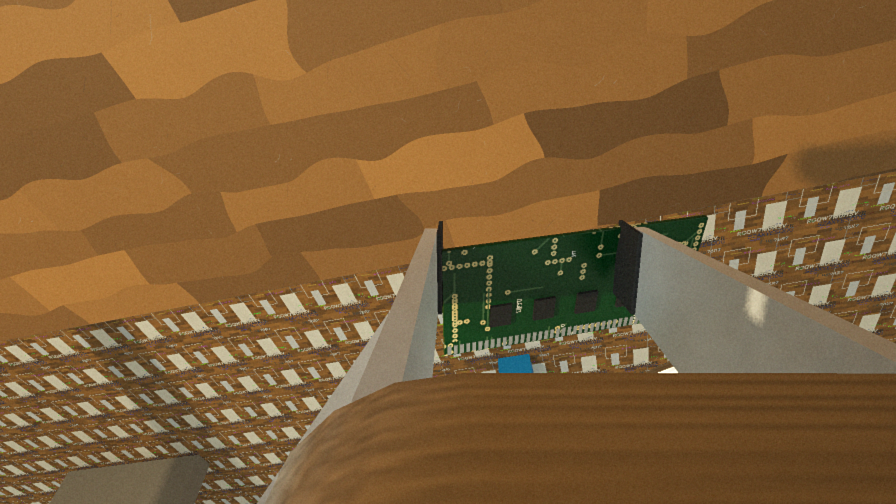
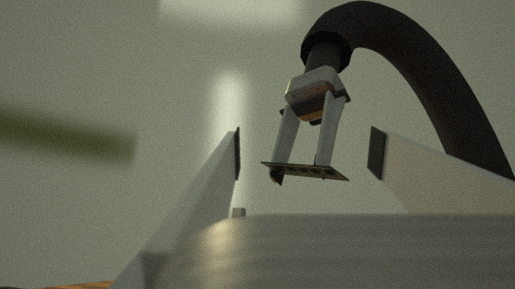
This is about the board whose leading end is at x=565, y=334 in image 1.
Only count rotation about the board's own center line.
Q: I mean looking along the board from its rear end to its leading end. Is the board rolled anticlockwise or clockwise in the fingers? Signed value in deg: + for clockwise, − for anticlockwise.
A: -13
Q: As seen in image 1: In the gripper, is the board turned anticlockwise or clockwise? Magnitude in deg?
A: anticlockwise, 13°
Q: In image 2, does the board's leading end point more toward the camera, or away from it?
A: toward
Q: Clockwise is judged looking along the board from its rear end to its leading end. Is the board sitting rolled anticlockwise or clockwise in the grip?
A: anticlockwise
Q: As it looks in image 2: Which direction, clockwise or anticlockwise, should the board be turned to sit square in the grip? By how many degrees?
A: anticlockwise, 13°
